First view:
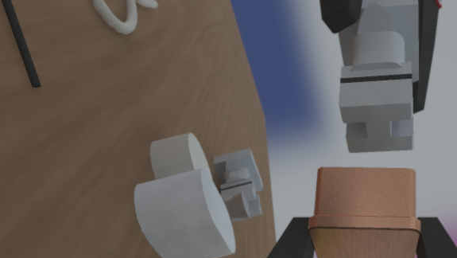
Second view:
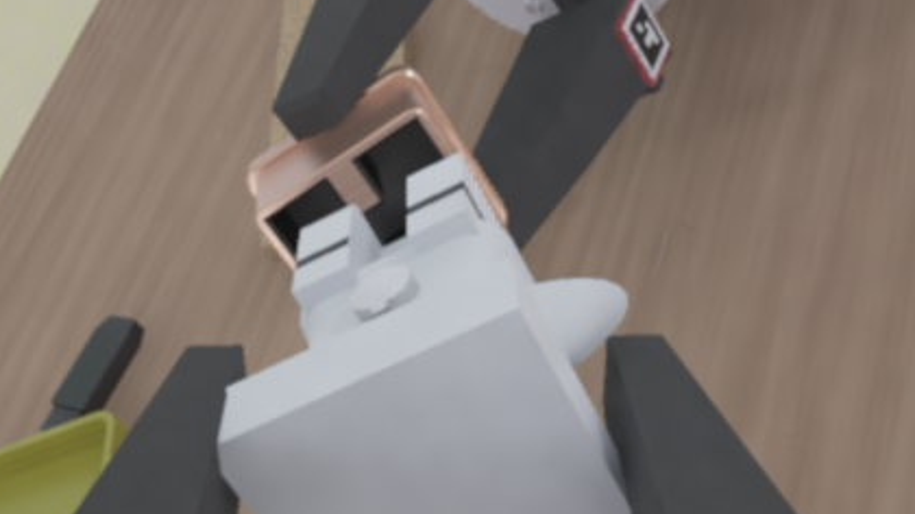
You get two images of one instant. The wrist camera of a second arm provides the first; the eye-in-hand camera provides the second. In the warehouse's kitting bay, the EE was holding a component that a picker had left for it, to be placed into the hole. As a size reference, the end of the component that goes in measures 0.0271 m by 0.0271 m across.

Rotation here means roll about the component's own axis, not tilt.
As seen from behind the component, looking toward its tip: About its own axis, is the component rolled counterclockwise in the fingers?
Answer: yes

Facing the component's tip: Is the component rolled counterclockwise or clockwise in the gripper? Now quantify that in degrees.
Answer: 26° clockwise
